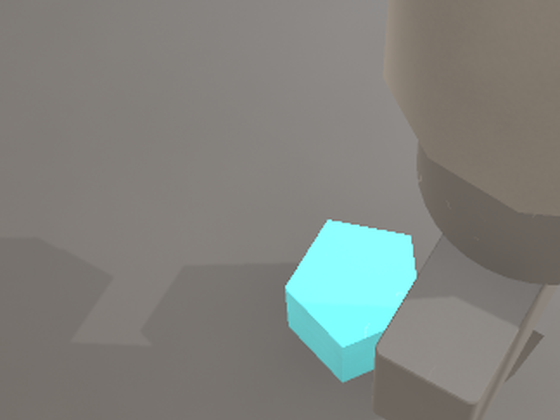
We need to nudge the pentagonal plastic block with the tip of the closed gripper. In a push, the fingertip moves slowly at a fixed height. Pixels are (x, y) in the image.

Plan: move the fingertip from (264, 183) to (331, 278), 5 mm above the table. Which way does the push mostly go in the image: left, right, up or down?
down

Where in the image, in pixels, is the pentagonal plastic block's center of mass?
(356, 300)

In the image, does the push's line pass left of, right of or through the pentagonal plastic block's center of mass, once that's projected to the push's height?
Through it

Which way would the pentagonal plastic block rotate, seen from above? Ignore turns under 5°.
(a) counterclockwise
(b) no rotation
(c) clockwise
b
